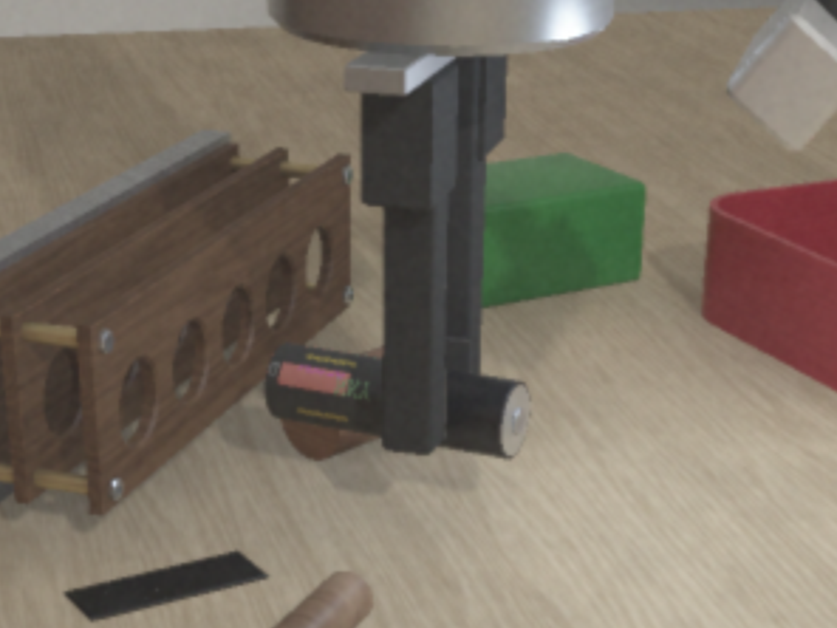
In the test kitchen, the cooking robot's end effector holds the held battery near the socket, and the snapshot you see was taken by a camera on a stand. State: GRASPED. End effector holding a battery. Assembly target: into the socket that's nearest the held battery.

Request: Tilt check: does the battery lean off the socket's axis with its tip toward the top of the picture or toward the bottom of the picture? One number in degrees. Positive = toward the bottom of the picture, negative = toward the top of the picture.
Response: -2

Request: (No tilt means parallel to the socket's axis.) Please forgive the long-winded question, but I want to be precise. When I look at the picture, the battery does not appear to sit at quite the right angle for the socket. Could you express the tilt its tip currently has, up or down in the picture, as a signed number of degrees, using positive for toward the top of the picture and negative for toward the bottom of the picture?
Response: +2°

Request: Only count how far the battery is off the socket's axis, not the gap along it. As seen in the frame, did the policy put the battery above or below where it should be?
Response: Below

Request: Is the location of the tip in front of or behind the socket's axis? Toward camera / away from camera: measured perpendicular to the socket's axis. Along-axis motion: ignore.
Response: behind

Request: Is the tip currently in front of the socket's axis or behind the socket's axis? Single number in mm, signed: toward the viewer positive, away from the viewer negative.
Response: -5.7

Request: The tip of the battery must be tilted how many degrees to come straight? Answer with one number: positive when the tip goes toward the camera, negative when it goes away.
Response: +6°

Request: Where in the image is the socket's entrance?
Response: [191, 362]

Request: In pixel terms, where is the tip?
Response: [282, 380]

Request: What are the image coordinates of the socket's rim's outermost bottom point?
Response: [187, 403]

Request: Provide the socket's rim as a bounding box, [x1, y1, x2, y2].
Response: [174, 320, 208, 403]

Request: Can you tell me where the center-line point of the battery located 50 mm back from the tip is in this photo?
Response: [446, 408]

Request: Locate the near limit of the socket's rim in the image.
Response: [174, 359]

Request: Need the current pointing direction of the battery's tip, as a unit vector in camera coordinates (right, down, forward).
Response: [-0.91, -0.20, 0.37]

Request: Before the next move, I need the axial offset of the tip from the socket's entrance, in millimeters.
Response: 24.9 mm

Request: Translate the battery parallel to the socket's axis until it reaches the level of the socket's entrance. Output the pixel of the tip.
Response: [199, 369]

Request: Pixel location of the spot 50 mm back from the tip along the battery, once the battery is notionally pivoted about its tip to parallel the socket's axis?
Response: [454, 403]

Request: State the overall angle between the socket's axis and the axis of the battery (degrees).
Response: 6°
